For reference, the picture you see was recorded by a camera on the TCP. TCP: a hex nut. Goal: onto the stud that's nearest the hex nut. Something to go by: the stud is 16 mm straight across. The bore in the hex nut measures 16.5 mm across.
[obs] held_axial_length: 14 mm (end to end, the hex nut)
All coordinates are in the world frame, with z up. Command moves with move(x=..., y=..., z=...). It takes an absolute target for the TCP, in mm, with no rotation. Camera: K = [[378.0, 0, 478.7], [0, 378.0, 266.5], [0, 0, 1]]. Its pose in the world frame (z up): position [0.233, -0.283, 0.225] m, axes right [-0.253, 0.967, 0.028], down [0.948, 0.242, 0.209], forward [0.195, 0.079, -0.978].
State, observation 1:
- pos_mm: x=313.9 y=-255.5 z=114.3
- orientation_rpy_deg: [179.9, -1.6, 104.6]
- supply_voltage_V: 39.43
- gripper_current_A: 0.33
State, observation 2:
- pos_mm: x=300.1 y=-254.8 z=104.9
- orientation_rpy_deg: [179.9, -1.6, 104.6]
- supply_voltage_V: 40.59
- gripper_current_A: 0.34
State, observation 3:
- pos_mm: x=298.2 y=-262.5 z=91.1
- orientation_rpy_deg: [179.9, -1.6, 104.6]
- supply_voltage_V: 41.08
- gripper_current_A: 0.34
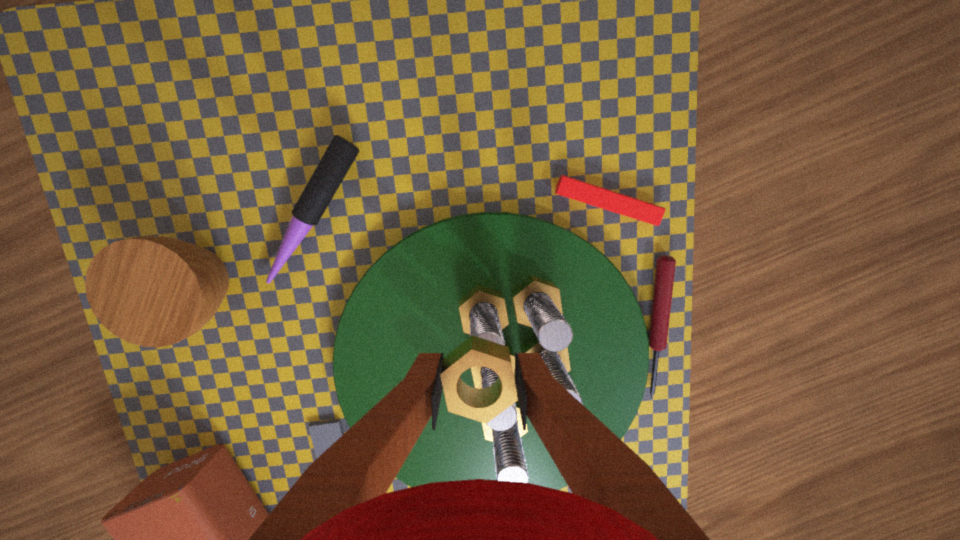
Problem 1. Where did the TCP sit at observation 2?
x=300.1 y=-254.8 z=104.9
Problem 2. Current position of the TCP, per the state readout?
x=298.2 y=-262.5 z=91.1
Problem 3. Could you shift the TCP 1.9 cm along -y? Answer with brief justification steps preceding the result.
Now at x=298.2 y=-262.5 z=91.1
Move by x=0.0 y=-19.0 z=0.0
x: 298.2 + 0.0 = 298.2
y: -262.5 - 19.0 = -281.5
z: 91.1 + 0.0 = 91.1
So: move(x=298.2, y=-281.5, z=91.1)
